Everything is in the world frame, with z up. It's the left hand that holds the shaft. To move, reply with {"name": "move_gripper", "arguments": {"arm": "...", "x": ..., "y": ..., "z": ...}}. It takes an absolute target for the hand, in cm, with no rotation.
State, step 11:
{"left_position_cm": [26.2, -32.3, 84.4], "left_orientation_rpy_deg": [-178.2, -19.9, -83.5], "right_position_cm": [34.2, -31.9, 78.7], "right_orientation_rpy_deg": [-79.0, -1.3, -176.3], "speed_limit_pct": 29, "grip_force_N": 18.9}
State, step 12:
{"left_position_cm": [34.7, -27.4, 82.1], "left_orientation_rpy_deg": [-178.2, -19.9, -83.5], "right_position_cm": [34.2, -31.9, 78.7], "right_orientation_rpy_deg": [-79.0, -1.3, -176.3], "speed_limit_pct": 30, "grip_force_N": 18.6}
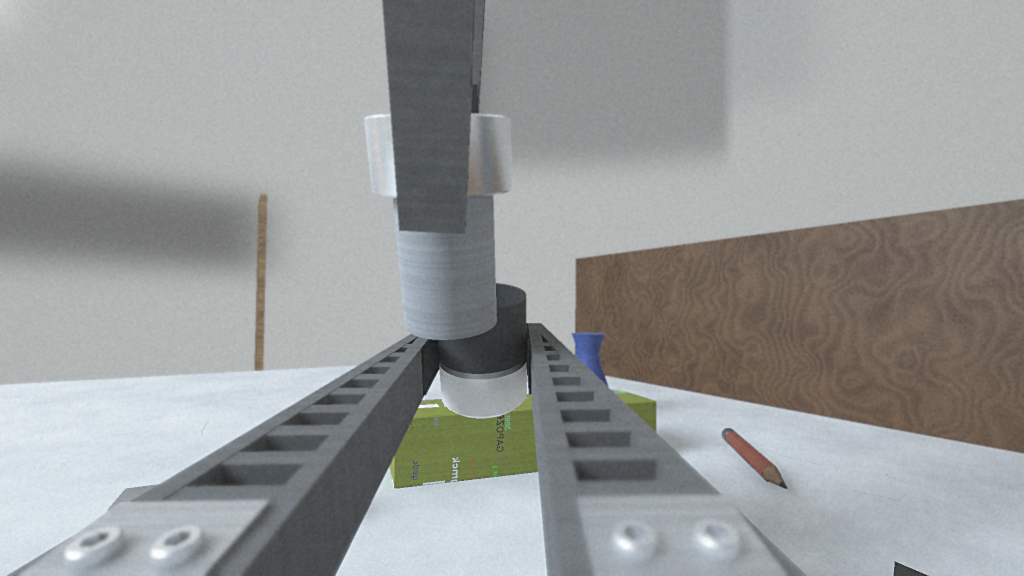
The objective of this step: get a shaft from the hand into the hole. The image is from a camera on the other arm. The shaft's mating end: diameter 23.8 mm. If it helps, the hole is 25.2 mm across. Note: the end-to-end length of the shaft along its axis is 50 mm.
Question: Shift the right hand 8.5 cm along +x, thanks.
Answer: {"name": "move_gripper", "arguments": {"arm": "right", "x": 42.7, "y": -31.9, "z": 78.7}}
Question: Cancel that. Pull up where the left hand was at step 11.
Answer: [26.2, -32.3, 84.4]
